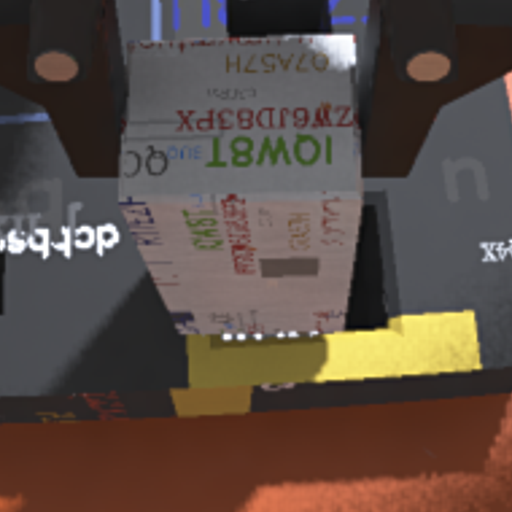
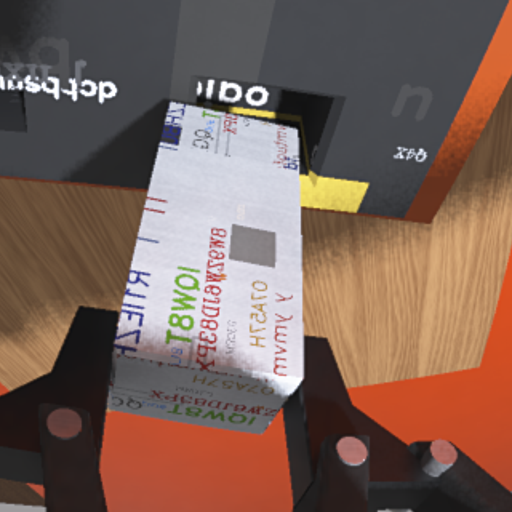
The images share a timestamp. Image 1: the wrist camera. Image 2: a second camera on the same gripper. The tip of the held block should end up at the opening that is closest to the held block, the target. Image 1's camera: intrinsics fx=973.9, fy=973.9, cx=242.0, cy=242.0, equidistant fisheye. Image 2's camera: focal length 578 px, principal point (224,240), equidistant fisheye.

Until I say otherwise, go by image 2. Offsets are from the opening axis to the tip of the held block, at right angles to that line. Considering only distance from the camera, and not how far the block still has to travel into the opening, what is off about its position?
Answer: It is too far from the camera
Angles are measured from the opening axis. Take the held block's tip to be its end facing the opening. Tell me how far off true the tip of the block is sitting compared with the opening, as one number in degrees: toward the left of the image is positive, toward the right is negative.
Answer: -4°
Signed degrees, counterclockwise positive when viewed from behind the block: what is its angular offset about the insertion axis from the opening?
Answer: -4
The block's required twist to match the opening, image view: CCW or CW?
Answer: CCW
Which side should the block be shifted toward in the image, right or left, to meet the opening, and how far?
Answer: Right, 8 mm
